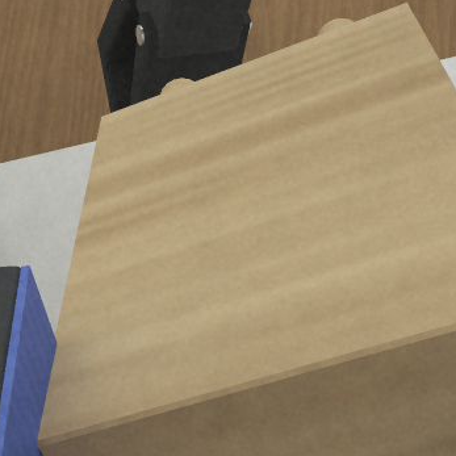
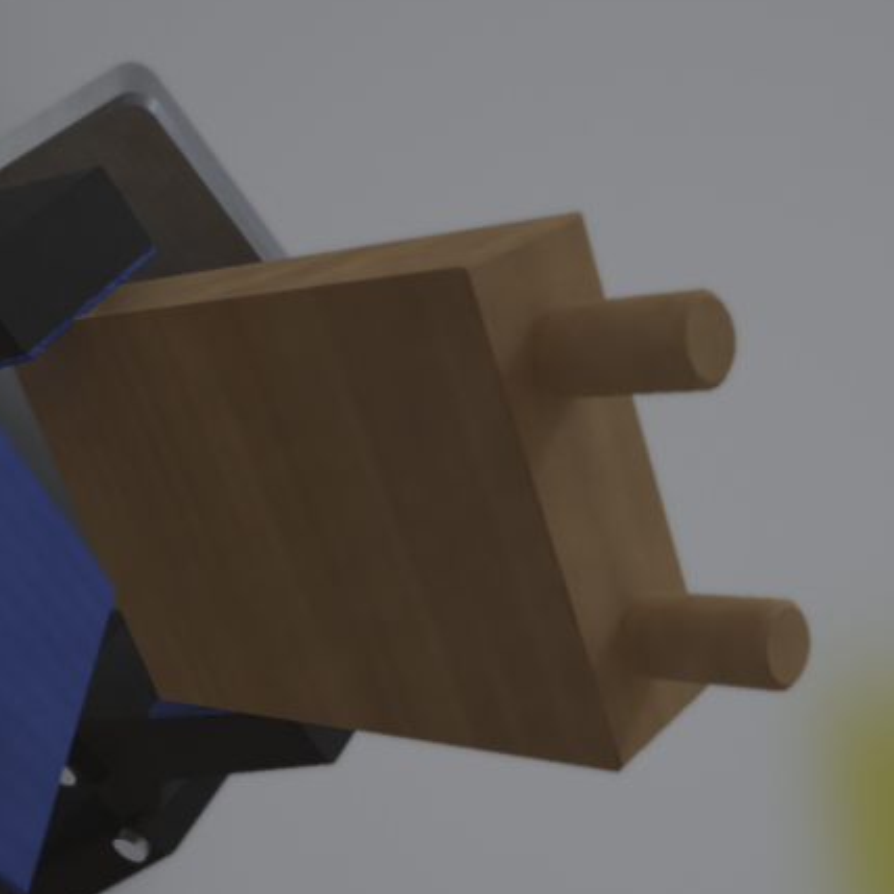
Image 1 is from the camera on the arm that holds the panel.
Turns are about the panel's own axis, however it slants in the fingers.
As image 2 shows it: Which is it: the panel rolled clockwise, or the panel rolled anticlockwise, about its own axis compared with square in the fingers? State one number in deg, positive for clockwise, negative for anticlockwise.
14

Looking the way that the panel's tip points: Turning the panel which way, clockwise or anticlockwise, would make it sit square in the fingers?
Clockwise

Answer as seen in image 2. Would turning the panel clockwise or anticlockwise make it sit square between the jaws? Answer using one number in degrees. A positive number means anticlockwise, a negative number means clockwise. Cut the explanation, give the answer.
14

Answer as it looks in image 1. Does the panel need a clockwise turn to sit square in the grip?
Yes
